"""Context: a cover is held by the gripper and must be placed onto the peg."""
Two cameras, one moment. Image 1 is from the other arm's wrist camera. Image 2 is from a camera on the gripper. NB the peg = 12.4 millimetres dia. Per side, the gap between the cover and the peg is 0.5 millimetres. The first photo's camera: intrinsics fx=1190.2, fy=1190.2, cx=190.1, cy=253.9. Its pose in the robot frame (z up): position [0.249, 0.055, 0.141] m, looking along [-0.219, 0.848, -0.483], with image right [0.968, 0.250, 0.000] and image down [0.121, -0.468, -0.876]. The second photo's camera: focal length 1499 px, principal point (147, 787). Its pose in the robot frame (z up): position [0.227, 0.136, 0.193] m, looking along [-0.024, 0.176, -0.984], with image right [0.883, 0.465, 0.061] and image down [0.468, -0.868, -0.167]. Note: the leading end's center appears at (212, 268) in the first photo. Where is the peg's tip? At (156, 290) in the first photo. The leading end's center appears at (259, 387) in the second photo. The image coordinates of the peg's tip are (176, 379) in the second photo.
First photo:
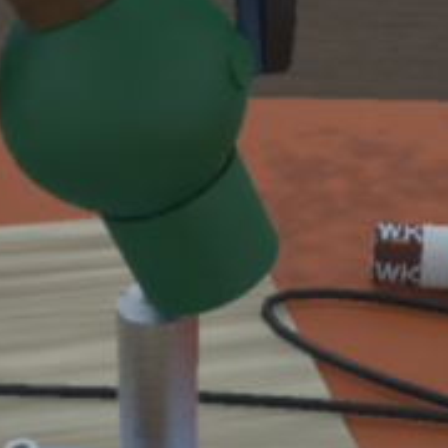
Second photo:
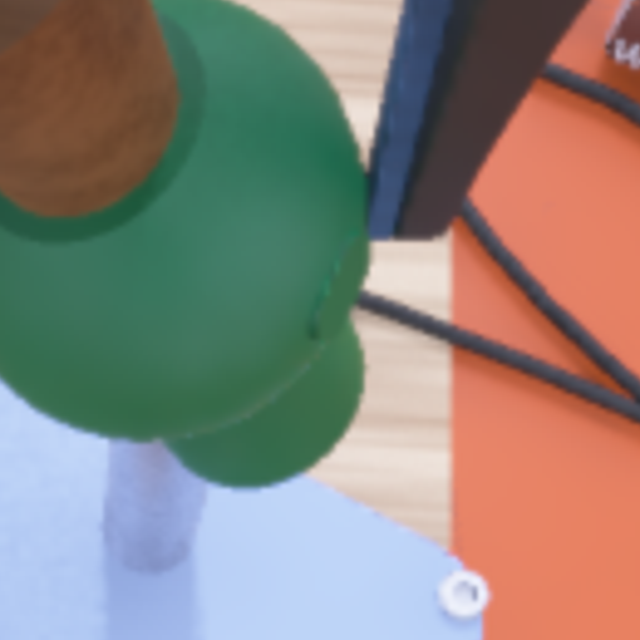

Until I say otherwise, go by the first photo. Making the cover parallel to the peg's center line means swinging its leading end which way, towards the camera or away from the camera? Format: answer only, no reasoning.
Towards

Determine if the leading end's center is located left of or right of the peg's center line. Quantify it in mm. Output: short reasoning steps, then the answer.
Leading end at (212, 268), peg at (156, 290)
Gap along the axis ≈ 4.3 mm
Pushed straight on, it lands at (212, 293)
Its miss has a component of 55.1 px right
Scale that way ≈ 6.8 px/mm
Offset = 55.1 / 6.8 = 8.1 mm
Answer: Right, 8.1 mm

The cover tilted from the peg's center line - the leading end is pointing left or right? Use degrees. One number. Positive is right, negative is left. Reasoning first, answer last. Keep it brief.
Leading end at (212, 268)
30 mm back along its center line: (124, 96)
If it were straight, that would be at (214, 71)
The difference has a component of 89.6 px left
At about 7.55 px/mm, that's 89.6 / 7.55 = 11.9 mm
Its upper end leans asin(11.9 / 30) = 23° that way, so its leading end points right
Answer: +23
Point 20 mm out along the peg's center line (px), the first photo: (155, 167)
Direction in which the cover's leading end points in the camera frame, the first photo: [0.39, 0.76, 0.51]
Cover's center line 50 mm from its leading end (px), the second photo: (51, 77)
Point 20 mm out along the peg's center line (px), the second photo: (195, 279)
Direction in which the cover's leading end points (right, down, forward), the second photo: [0.35, 0.17, 0.92]
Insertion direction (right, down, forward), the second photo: [-0.06, 0.17, 0.98]
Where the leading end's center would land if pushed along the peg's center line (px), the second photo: (253, 405)
